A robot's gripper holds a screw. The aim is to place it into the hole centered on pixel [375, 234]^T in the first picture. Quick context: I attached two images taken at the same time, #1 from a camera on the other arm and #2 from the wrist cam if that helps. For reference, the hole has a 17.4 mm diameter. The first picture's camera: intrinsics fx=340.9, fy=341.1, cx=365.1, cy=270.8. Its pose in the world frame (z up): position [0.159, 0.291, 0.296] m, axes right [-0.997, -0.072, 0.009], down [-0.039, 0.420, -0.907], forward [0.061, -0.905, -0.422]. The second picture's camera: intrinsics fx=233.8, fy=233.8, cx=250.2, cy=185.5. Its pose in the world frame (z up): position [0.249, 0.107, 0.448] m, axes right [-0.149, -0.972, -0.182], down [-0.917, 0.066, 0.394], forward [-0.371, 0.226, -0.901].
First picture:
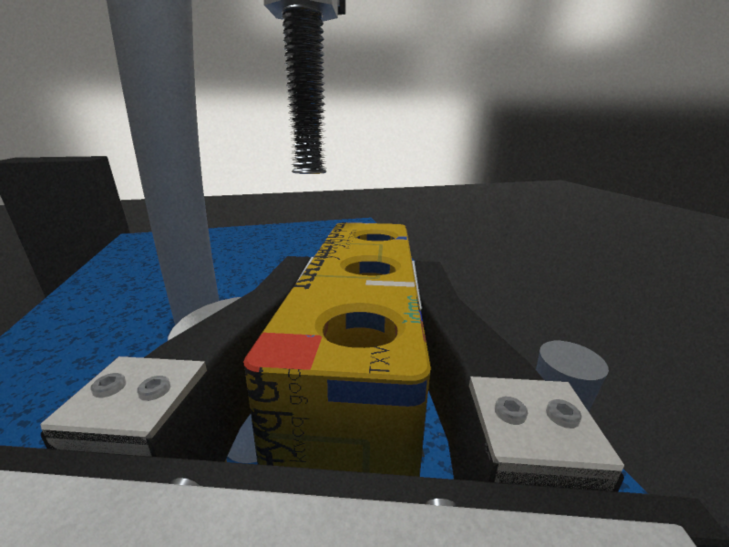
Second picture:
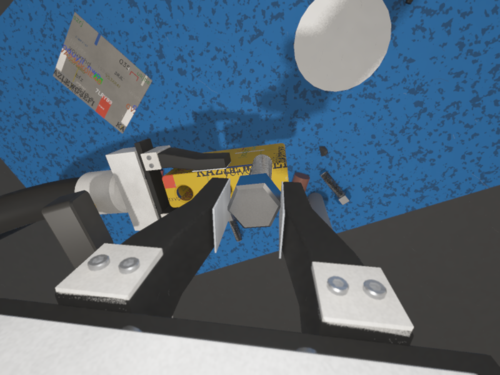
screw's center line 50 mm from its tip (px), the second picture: (257, 188)
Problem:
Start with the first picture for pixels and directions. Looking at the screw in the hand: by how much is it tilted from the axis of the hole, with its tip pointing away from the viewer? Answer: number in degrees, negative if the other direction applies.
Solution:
0.0
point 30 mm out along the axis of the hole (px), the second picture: (261, 200)
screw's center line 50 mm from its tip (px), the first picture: (303, 39)
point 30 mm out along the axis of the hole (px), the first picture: (377, 165)
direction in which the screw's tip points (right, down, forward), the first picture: [-0.01, 0.94, 0.35]
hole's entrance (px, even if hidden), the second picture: (263, 186)
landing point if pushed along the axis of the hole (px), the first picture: (311, 230)
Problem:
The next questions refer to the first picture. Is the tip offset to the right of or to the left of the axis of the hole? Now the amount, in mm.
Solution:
left, 29 mm
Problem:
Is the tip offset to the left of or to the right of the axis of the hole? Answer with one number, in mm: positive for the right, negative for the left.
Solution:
-29
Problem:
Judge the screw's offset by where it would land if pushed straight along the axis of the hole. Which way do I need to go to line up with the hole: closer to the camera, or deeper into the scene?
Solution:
Closer to the camera.
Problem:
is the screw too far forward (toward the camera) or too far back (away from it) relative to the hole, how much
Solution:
too far back, 9 mm
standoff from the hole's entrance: 26 mm
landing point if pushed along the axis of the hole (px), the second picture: (264, 154)
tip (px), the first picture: (309, 172)
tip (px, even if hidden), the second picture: (262, 163)
